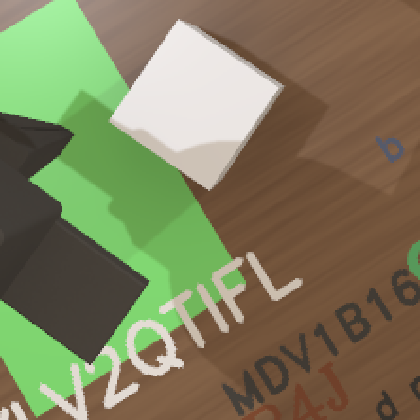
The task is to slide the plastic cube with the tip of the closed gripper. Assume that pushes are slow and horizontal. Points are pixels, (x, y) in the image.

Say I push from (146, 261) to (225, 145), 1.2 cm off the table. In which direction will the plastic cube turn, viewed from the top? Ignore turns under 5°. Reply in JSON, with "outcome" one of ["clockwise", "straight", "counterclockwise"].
{"outcome": "counterclockwise"}
